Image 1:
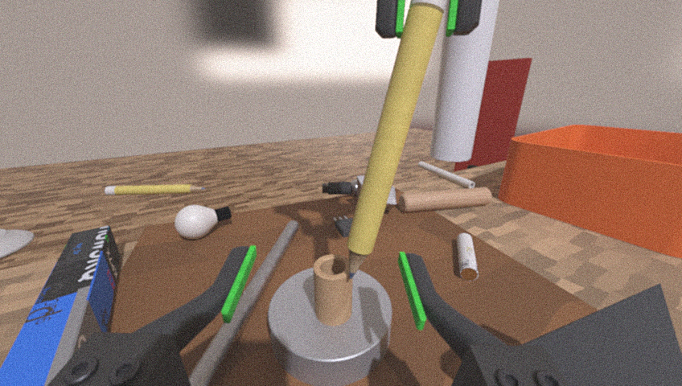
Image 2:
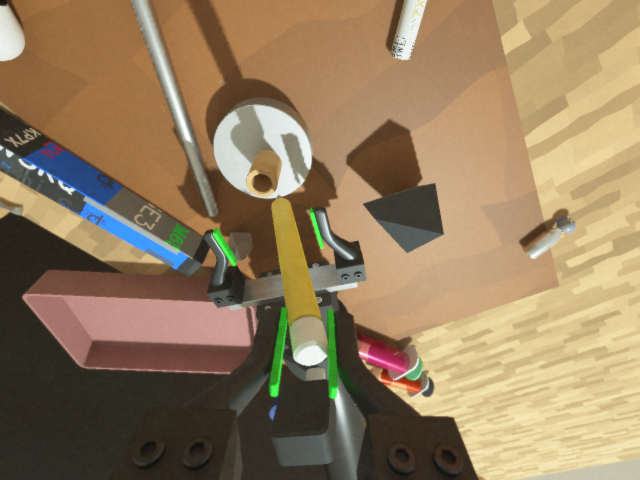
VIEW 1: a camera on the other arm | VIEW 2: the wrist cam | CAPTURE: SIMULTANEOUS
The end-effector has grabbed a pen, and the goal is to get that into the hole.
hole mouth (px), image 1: (333, 265)
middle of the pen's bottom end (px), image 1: (350, 278)
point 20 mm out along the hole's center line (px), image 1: (332, 225)
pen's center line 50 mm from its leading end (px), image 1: (383, 161)
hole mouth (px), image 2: (261, 183)
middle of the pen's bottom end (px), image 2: (278, 195)
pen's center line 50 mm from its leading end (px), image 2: (288, 243)
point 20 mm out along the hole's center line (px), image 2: (255, 203)
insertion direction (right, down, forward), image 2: [0.01, -0.63, 0.78]
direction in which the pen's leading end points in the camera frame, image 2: [-0.20, -0.54, 0.82]
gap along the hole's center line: 0 mm
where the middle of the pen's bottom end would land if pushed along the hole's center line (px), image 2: (278, 195)
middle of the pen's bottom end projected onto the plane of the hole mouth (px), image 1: (350, 278)

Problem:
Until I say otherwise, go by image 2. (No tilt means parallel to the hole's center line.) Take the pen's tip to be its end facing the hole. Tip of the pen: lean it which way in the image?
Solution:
Right

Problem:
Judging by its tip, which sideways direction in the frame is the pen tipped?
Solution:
Left

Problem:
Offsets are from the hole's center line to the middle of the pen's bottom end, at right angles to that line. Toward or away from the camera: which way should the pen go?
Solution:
Toward the camera

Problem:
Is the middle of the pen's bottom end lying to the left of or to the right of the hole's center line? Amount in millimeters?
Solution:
right, 11 mm

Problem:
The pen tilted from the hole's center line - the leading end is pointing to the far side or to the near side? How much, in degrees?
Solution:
far side, 9.0°

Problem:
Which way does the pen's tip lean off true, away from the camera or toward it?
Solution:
Away
